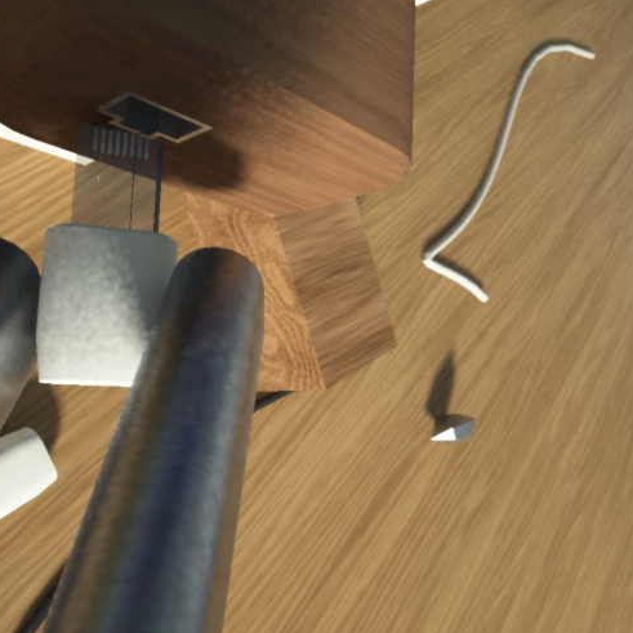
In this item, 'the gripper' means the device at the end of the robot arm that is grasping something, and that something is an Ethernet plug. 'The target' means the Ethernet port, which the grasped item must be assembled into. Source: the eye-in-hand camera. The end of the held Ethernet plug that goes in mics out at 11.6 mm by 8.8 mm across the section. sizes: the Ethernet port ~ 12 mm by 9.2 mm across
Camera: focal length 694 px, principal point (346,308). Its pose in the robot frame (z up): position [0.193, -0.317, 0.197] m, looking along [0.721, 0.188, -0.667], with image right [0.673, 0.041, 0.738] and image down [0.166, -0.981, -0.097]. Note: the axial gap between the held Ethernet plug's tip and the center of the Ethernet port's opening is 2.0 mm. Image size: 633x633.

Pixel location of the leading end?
(120,137)

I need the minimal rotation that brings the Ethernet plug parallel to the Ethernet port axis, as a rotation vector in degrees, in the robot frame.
[0, 0, -2]

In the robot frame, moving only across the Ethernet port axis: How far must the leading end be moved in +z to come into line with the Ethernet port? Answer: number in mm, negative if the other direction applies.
6

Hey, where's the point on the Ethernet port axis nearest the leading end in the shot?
(153,132)

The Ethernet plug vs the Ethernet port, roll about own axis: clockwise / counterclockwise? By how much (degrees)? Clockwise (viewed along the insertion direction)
25° counterclockwise

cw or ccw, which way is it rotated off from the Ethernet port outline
ccw

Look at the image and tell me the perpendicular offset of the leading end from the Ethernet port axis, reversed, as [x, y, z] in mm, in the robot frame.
[2.0, 0.0, 5.7]

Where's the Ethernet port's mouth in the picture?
(154,118)

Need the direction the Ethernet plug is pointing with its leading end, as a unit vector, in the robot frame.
[-0.04, 1.00, 0.00]

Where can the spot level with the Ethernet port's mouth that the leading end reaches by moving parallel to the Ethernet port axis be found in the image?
(122,124)

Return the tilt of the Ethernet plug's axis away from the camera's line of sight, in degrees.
68

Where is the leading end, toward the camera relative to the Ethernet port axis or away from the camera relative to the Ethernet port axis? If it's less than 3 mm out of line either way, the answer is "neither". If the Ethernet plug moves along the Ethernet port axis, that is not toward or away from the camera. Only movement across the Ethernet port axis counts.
Away

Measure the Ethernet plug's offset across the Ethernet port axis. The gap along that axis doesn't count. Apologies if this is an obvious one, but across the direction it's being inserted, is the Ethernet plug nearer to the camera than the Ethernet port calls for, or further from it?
further

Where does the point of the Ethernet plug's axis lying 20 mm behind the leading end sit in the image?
(111,270)
